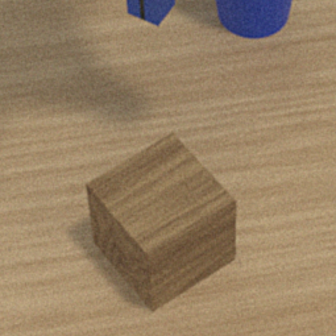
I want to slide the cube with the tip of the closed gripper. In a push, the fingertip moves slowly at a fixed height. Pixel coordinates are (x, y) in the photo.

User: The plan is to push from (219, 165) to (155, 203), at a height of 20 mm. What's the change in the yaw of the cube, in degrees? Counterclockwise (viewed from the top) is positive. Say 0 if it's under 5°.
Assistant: 28
